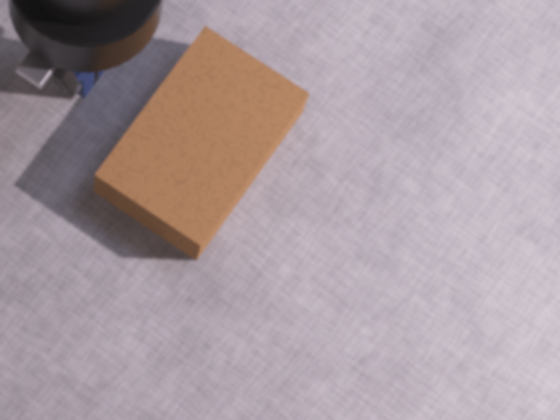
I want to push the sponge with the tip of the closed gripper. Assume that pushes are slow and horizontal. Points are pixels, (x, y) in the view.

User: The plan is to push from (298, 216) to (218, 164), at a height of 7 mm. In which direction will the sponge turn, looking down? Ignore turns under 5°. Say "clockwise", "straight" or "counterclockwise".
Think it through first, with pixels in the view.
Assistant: In the view, it goes mostly left.
The center of mass is at (200, 142). Projected to the push's height, it's at (199, 147).
The push's line passes through the center of mass.
Pushing left, through the center of mass, slides it with almost no turn.
Answer: straight
